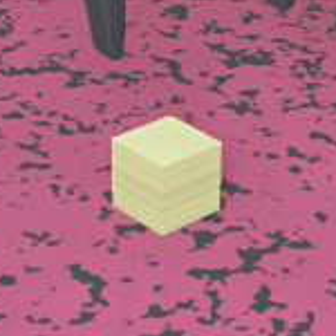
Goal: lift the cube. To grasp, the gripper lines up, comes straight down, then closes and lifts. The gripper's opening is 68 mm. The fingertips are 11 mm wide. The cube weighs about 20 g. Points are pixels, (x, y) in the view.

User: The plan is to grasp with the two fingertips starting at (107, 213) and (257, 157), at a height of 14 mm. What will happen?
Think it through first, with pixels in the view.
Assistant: Way in: clear.
The fingers overlap it by 14 mm from their tips.
Width at the pads: 28 mm
Once gripped, the pads press on it head-on.
Weight: about 20 g
Center of mass: (166, 174), 12 mm horizontally from the middle of where it's gripped
The pads can hold that.
Answer: It's held firmly, and lifts cleanly.
